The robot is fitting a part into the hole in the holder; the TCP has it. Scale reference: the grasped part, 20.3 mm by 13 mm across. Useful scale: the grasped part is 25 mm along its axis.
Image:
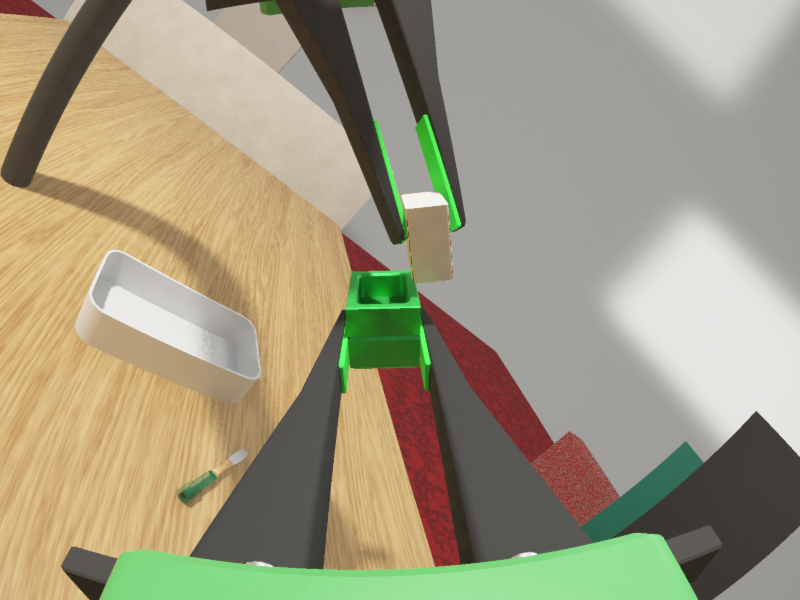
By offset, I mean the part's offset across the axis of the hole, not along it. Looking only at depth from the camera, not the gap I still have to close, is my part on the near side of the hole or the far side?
It's on the far side.
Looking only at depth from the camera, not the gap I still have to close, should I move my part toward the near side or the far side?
Toward the near side.
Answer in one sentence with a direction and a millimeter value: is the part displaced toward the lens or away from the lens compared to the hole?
It is displaced 3.1 mm away from the lens.
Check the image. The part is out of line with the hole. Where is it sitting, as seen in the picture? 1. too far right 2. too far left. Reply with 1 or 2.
1
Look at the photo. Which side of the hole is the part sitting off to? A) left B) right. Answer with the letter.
B
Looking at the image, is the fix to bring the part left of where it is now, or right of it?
The fix is to bring it left.
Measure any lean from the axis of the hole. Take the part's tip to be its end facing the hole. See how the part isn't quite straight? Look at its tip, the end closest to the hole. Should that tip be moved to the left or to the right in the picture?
Left
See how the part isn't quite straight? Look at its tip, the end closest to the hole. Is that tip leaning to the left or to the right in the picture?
Right
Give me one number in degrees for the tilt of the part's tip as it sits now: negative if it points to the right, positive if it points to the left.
-6.0°
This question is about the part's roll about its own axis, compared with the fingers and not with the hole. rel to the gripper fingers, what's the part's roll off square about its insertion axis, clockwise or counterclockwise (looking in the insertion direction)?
clockwise
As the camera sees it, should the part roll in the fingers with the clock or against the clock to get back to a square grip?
against the clock
